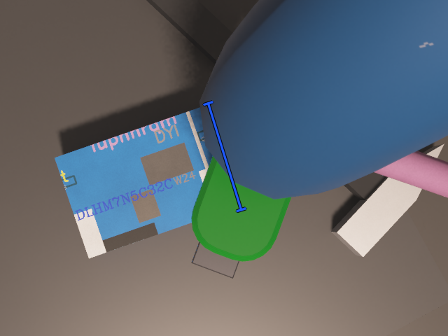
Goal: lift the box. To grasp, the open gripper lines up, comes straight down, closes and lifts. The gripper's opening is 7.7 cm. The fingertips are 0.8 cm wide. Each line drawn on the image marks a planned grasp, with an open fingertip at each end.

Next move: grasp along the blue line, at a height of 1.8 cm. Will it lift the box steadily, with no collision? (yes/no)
yes
